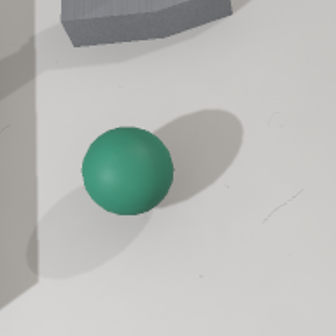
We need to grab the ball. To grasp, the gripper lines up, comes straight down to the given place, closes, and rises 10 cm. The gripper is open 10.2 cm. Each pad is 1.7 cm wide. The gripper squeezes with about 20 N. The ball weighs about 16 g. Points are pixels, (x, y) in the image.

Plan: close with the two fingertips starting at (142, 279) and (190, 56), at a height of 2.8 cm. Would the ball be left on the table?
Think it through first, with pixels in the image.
Way in: clear.
The fingers overlap it by 0.6 cm from their tips.
They meet a corner or a slope.
That's too steep for friction to hold.
Answer: Yes
